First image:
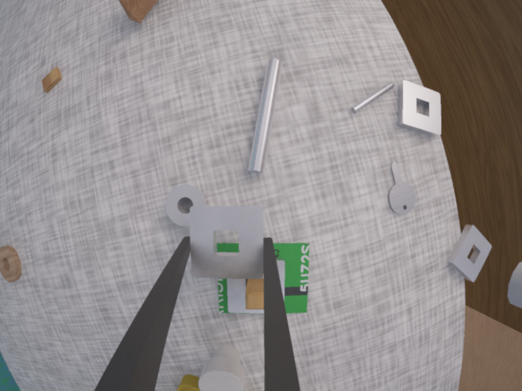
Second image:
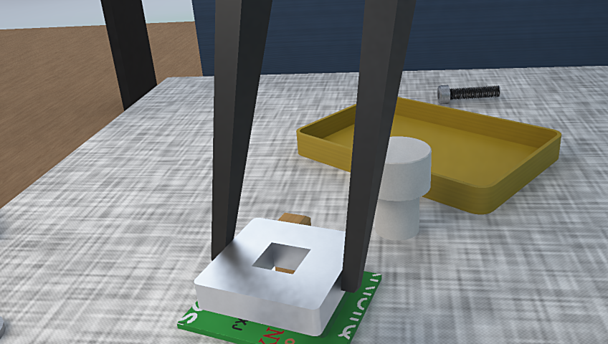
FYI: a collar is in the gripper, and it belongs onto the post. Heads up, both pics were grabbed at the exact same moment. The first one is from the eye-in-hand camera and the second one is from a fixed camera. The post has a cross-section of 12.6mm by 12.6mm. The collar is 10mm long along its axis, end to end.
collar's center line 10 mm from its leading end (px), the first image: (226, 243)
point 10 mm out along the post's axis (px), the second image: (288, 198)
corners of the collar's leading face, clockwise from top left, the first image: (194, 205), (263, 205), (263, 274), (195, 272)
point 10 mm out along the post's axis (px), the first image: (254, 307)
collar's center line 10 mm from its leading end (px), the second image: (281, 258)
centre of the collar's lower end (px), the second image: (284, 282)
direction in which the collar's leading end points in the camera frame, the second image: [0.07, 0.91, 0.42]
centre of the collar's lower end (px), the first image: (228, 240)
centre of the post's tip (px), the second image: (290, 219)
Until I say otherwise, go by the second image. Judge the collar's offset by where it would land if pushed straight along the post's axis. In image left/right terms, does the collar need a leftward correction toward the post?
No
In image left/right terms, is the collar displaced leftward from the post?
Yes
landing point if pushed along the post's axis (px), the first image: (228, 240)
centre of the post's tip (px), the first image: (254, 301)
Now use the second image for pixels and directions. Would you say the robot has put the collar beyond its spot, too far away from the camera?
No
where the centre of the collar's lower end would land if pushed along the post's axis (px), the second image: (284, 285)
